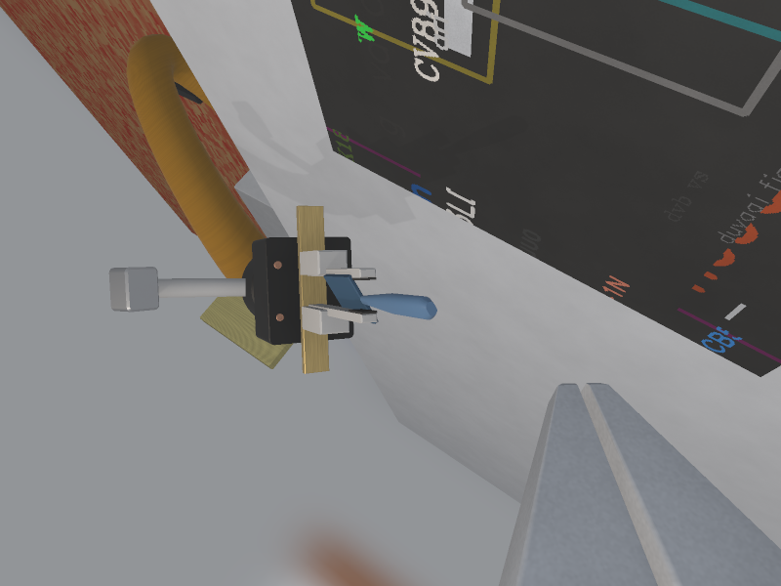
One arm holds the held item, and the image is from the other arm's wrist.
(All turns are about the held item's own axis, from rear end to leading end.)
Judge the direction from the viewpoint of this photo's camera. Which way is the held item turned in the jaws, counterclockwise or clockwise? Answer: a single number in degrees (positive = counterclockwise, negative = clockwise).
30

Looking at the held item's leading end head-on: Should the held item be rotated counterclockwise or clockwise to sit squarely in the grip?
Clockwise
